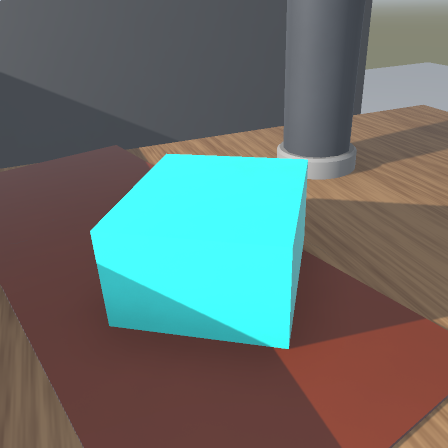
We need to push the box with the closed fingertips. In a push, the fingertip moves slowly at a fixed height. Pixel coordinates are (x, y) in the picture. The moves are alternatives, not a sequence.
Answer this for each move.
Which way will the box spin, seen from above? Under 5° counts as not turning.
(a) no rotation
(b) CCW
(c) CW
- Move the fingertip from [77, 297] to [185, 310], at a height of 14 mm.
b
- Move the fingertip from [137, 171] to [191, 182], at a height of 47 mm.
c
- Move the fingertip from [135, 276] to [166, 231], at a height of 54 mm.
c
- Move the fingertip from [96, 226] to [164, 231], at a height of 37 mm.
a
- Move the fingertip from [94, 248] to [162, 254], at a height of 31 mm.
b
